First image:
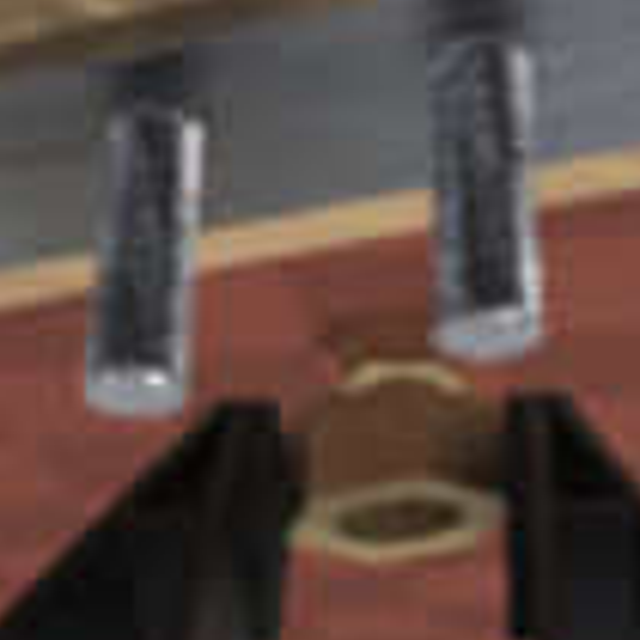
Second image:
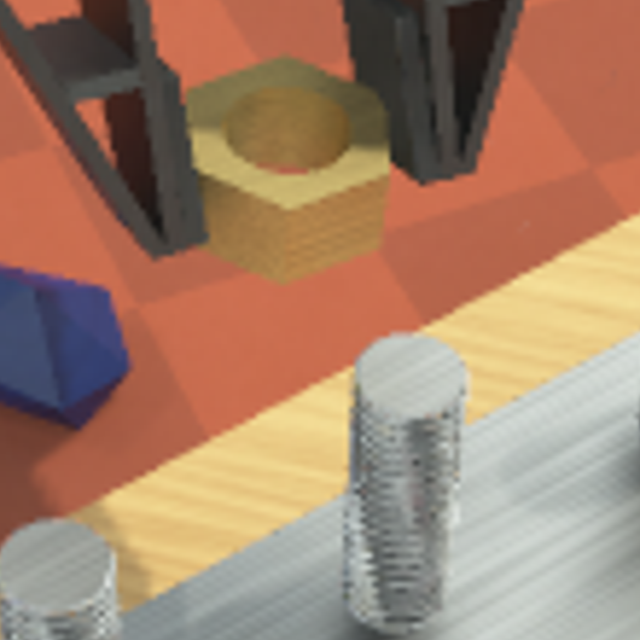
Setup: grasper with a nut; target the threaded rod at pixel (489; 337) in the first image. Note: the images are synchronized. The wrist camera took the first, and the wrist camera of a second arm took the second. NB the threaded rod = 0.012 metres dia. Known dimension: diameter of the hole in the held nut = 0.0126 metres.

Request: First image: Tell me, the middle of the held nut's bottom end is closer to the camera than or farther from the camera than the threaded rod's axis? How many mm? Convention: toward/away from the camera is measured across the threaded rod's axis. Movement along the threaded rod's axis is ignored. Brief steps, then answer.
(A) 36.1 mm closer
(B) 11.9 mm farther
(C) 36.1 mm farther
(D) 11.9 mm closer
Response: The first image: leading end at [390, 423], threaded rod at [489, 337]
The second image: leading end at [279, 207], threaded rod at [410, 373]
Let g be the gap along the axis, d the offset away from the first image's camera, and s the offset to the right in the first image
s ≈ -10.3 mm
In the first image it looks 8.0 mm out along the axis: 0.9 g + 0.44 d + 0.01 s = 8.0
In the second image it looks 15.3 mm out along the axis: 0.67 g - 0.69 d + 0.28 s = 15.3
Solving: g = 14.8 mm, d = -11.9 mm
Final answer: D
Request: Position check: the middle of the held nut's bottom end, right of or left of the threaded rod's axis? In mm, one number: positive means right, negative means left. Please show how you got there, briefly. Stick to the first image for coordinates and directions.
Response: Leading end at [390, 423], threaded rod at [489, 337]
Gap along the axis ≈ 15.0 mm
Pushed straight on, it lands at [389, 287]
Its miss has a component of 98.2 px left
Scale that way ≈ 9.52 px/mm
Offset = 98.2 / 9.52 = 10.3 mm
Final answer: -10.3
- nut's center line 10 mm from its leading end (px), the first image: [398, 520]
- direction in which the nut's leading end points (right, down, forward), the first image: [-0.11, -0.89, 0.44]
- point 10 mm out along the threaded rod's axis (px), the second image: [415, 304]
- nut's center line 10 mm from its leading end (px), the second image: [287, 131]
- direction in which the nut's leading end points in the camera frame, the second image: [-0.03, 0.64, 0.76]
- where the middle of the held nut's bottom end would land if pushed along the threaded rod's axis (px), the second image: [278, 312]
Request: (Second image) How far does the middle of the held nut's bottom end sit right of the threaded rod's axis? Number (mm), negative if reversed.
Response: -13.7
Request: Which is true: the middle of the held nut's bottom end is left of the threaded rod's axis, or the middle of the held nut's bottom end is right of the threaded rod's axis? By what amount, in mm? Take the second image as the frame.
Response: 13.7 mm left
